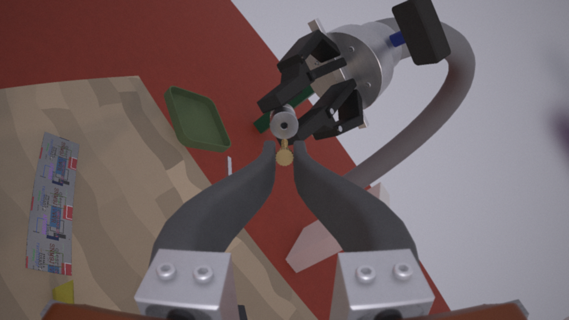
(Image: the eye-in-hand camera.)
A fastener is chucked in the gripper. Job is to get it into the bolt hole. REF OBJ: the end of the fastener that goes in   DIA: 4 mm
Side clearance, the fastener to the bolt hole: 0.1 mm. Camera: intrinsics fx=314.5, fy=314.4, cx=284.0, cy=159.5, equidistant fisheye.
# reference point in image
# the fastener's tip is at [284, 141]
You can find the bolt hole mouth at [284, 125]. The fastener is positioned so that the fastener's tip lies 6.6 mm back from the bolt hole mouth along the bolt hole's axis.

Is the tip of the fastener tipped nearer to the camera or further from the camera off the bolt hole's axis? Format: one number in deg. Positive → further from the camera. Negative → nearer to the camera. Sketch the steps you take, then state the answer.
If it were straight, the fastener would be seen about 17° from end-on
It's seen about 18° from end-on
Its rear end leans 18 - 17 = 1° further from the camera, so its tip points nearer to the camera
Answer: -1
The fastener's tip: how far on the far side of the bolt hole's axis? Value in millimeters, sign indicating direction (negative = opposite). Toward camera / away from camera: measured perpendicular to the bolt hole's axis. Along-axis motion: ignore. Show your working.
Tip at [284, 141], bolt hole at [284, 125]
Gap along the axis ≈ 6.6 mm
Pushed straight in, it lands at [284, 138]
Its miss has a component of 12.8 px further from the camera
Scale that way ≈ 1.55 px/mm
Offset = 12.8 / 1.55 = 8.3 mm
Answer: 8.3
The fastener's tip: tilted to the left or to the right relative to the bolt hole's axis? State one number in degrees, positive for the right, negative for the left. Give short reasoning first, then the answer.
Tip at [284, 141]
20 mm back along its center line: [284, 153]
If it were straight, that would be at [285, 152]
The difference has a component of 1.5 px to the left
At about 1.83 px/mm, that's 1.5 / 1.83 = 0.8 mm
Its rear end leans asin(0.8 / 20) = 2° that way, so its tip points to the right
Answer: 2
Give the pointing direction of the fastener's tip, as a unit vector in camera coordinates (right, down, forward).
[0.00, -0.36, 0.93]
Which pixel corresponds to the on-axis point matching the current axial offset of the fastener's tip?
[284, 128]
